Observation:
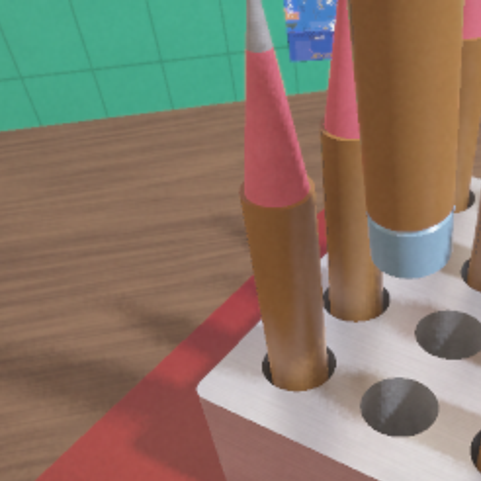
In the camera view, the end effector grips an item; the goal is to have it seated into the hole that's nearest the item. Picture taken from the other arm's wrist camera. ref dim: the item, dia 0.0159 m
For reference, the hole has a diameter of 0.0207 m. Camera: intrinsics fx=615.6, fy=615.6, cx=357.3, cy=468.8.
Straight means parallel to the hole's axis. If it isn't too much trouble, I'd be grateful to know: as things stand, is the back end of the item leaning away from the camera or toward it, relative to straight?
Toward
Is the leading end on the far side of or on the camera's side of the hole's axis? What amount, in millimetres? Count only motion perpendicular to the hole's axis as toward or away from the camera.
2.1 mm to the camera's side
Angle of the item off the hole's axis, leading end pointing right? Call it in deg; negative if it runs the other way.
+4
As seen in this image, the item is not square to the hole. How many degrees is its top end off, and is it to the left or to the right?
4 degrees, to the left
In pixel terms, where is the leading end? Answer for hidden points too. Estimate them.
(411, 254)
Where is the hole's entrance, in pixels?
(399, 406)
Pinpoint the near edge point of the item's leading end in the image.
(409, 279)
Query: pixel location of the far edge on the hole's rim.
(401, 377)
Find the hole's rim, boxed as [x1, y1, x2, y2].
[360, 377, 438, 437]
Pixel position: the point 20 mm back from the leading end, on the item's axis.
(409, 158)
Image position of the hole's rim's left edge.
(360, 404)
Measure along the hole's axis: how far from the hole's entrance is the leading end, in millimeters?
47.6 mm
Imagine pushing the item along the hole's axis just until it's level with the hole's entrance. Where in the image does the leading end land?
(400, 412)
